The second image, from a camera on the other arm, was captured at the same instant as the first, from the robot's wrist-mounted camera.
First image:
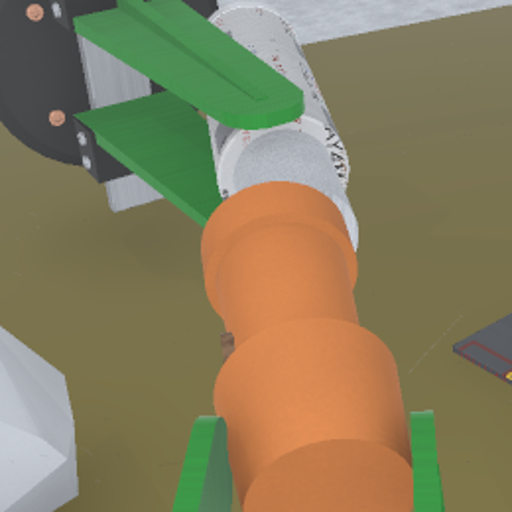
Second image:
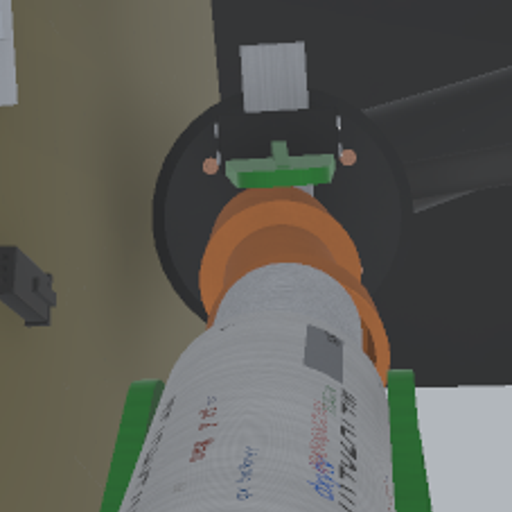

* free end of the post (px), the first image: (302, 239)
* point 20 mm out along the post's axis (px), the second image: (294, 292)
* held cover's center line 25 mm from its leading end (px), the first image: (291, 320)
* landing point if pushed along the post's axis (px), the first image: (273, 238)

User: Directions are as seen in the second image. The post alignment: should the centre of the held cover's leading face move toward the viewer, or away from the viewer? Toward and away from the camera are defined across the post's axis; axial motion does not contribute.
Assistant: toward

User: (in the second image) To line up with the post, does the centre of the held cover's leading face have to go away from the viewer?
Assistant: no
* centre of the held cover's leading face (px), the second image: (298, 363)
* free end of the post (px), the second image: (287, 333)
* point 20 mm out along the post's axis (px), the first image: (317, 288)

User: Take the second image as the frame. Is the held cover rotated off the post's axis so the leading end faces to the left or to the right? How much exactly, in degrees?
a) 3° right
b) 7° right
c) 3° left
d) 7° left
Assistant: b

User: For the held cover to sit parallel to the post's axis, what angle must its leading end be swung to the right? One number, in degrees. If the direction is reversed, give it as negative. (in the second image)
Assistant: -7
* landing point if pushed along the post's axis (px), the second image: (297, 368)
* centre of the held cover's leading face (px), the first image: (274, 242)
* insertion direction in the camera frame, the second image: [-0.05, 0.25, -0.97]
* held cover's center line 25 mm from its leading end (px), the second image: (287, 311)

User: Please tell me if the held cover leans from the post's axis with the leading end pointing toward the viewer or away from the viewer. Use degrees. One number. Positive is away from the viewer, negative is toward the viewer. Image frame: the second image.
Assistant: -1
